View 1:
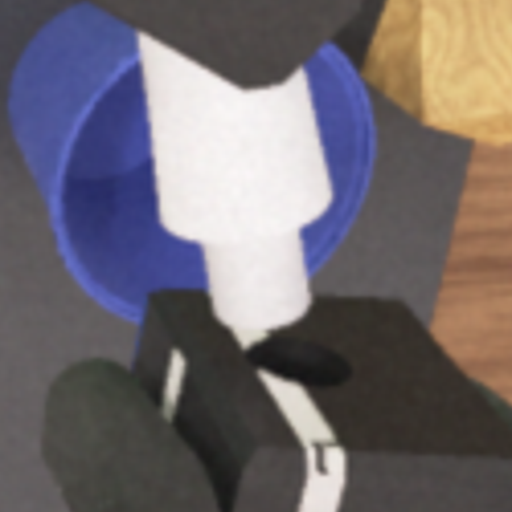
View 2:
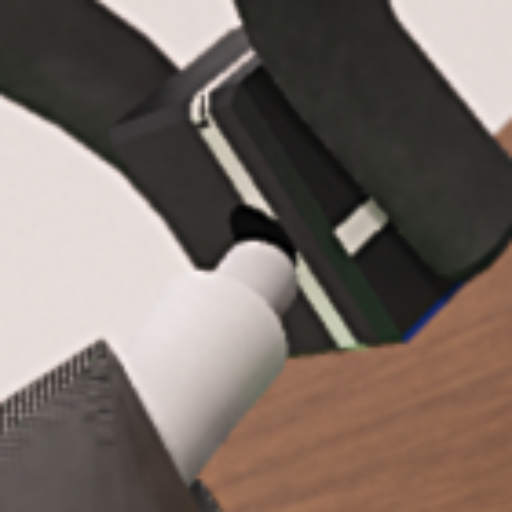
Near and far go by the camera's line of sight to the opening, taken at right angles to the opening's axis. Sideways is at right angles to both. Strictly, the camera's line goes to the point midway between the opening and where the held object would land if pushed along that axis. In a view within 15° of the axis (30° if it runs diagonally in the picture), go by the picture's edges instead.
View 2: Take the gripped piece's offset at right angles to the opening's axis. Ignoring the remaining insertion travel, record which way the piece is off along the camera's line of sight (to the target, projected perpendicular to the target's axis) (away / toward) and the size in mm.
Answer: Toward, 2.3 mm
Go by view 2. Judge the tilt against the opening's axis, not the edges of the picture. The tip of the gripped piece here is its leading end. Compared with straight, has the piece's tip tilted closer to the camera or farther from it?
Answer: Farther from the camera.
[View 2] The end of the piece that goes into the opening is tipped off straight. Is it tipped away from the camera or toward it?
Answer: away
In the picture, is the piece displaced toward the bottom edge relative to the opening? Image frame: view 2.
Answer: Yes
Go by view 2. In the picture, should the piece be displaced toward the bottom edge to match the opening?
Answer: No
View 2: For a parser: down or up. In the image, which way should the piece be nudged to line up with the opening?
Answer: up
